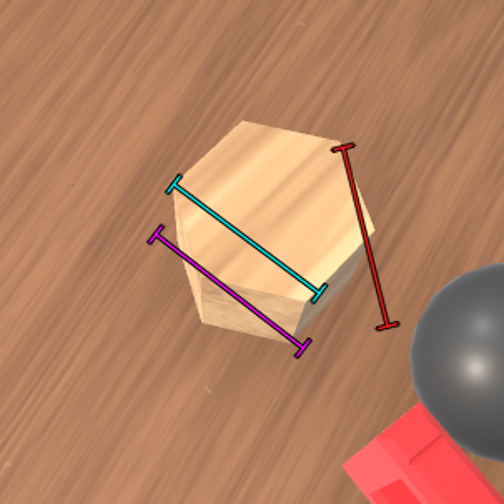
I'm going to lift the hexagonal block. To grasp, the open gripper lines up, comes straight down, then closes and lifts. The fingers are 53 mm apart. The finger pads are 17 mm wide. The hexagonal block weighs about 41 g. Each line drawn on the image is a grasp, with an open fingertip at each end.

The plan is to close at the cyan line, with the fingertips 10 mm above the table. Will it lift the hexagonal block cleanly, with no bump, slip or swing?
No
